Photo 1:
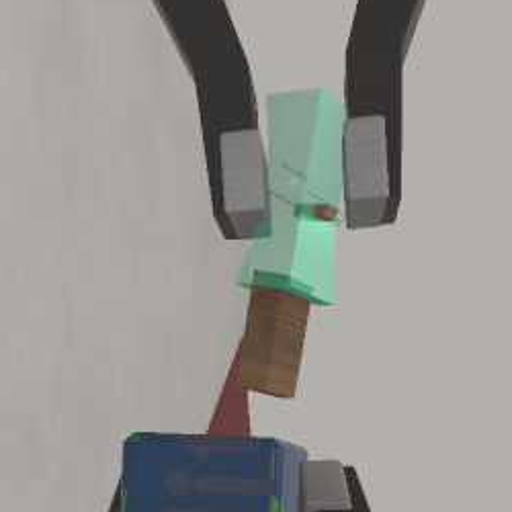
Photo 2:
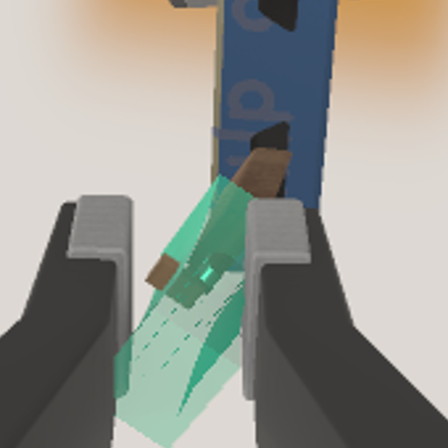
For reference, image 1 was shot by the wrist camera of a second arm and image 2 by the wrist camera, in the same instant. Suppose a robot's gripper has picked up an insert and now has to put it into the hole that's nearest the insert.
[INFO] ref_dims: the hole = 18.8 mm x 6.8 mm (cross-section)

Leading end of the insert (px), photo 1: (269, 394)
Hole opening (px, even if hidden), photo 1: (258, 444)
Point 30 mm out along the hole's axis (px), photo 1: (264, 305)
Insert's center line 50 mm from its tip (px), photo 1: (308, 157)
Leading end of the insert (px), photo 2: (251, 179)
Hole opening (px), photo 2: (267, 167)
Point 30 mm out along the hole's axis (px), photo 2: (254, 251)
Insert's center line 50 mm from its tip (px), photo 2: (179, 340)
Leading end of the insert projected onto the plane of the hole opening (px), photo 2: (256, 152)
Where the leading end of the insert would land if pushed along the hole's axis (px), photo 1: (267, 444)

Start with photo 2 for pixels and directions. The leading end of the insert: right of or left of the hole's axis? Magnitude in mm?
Left, 2.4 mm

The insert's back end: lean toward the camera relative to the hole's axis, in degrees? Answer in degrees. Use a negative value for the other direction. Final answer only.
-0.8

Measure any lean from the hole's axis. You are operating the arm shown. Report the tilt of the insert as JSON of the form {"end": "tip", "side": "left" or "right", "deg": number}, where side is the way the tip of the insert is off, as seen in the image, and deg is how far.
{"end": "tip", "side": "right", "deg": 6.9}

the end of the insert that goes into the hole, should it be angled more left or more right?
left

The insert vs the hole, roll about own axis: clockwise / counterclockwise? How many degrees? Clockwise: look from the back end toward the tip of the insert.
Clockwise, 30.2 deg

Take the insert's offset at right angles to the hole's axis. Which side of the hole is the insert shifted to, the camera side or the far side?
The camera side, 2.8 mm.

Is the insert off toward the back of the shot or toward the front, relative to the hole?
Toward the front
